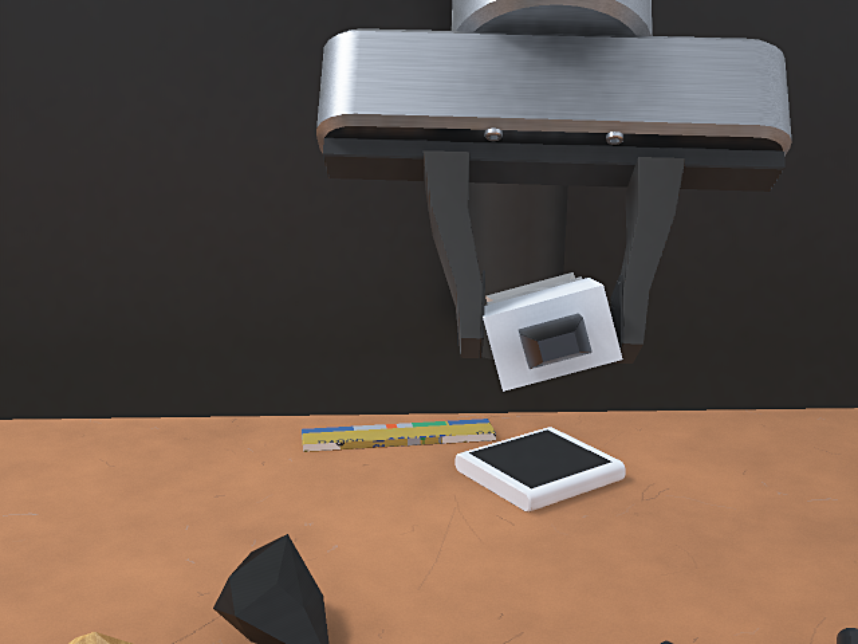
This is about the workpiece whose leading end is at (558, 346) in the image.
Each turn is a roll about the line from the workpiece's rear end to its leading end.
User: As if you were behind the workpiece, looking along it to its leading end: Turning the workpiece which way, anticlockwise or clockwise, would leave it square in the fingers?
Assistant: anticlockwise
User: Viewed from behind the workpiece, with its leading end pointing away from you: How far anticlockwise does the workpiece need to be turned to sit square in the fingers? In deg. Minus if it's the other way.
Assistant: +17
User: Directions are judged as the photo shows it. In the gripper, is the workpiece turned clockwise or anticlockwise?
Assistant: anticlockwise
